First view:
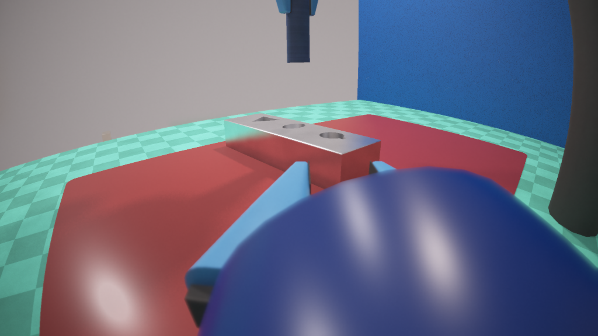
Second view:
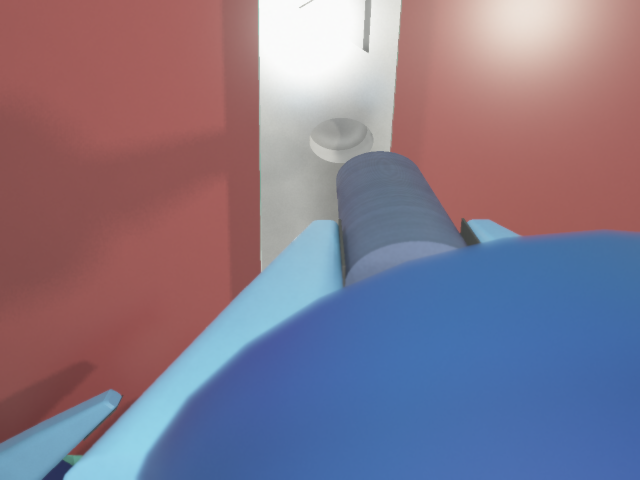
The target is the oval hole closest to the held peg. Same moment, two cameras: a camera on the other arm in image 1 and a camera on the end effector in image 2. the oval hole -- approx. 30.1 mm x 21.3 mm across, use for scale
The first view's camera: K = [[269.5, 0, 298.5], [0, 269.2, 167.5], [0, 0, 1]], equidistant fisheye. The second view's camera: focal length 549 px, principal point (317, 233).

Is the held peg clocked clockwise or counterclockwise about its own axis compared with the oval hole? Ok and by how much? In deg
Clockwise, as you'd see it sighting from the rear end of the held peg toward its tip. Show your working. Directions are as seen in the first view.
Across its tip, its midline runs from (289, 62) to (307, 62)
Matched to the oval hole, that would run from (288, 62) to (308, 62)
So it's rolled about 2° counterclockwise
=> 2° counterclockwise
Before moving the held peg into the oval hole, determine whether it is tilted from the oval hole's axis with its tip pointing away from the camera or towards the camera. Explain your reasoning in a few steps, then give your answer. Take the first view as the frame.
If it were straight, the held peg would be seen about 91° from end-on
It's seen about 89° from end-on
Its rear end leans 91 - 89 = 2° towards the camera, so its tip points away from the camera
=> away
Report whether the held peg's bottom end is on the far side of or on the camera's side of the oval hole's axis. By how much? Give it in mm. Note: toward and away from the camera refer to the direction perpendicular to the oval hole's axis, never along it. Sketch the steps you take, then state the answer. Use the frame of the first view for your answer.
Tip at (298, 62), oval hole at (293, 126)
Gap along the axis ≈ 72.5 mm
Pushed straight in, it lands at (299, 124)
Its miss has a component of 1.2 px away from the camera
Scale that way ≈ 0.19 px/mm
Offset = 1.2 / 0.19 = 6.3 mm
=> 6.3 mm to the far side
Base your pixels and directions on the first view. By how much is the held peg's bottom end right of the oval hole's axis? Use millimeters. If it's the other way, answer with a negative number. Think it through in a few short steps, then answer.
Tip at (298, 62), oval hole at (293, 126)
Gap along the axis ≈ 72.5 mm
Pushed straight in, it lands at (299, 124)
Its miss has a component of 5.1 px right
Scale that way ≈ 0.86 px/mm
Offset = 5.1 / 0.86 = 5.9 mm
=> 5.9
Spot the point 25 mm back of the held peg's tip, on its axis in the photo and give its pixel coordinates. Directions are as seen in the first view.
(298, 40)
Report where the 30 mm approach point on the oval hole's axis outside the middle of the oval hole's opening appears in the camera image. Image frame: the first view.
(293, 100)
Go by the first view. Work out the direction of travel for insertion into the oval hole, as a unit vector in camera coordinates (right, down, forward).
[0.01, 0.93, 0.37]
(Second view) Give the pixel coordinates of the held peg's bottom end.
(378, 180)
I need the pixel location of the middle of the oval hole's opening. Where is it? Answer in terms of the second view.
(341, 140)
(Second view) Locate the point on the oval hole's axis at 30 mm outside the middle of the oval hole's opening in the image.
(345, 155)
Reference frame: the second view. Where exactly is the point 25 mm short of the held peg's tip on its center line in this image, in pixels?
(386, 203)
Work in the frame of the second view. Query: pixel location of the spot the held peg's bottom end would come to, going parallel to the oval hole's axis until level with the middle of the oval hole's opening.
(359, 139)
